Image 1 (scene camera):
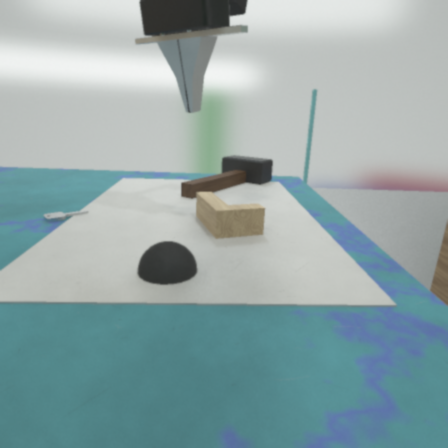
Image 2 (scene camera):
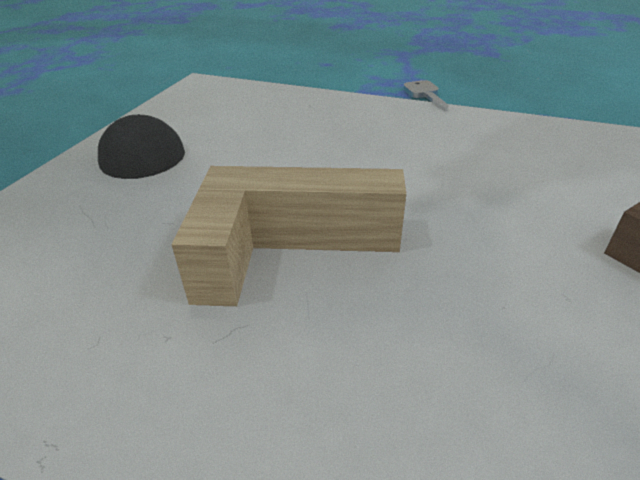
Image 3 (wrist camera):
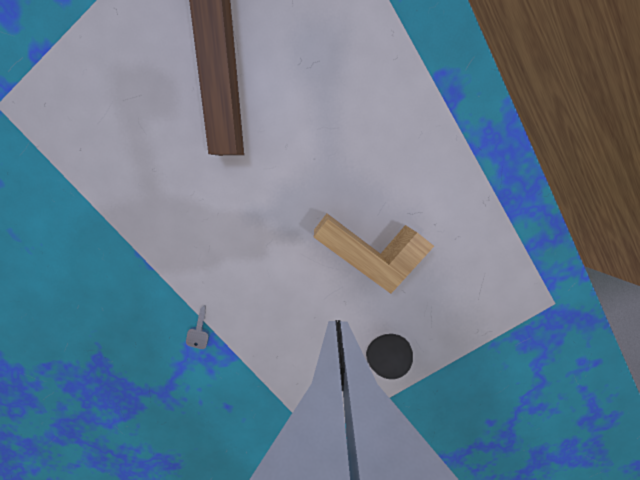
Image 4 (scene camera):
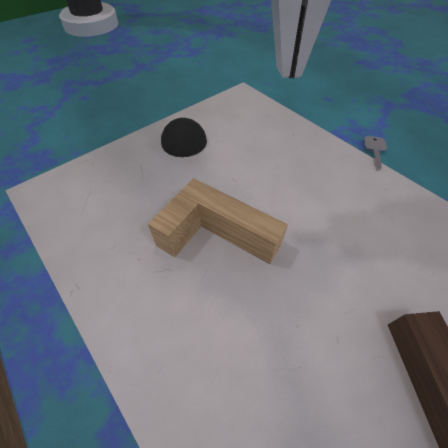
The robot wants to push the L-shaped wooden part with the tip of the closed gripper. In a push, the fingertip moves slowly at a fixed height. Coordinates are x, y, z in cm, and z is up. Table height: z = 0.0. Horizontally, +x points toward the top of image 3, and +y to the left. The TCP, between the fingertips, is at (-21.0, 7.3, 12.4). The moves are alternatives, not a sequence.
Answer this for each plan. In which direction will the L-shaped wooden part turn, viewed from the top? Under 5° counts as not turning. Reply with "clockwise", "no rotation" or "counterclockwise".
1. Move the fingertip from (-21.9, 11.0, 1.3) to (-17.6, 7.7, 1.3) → clockwise
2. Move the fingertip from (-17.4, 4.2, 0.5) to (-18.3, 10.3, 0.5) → counterclockwise
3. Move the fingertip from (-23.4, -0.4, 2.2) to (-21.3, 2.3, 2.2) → no rotation
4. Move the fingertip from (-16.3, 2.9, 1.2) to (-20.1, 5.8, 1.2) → counterclockwise
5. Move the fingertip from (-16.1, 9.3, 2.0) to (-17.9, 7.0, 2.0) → no rotation
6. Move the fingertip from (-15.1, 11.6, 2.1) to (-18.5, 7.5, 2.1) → no rotation
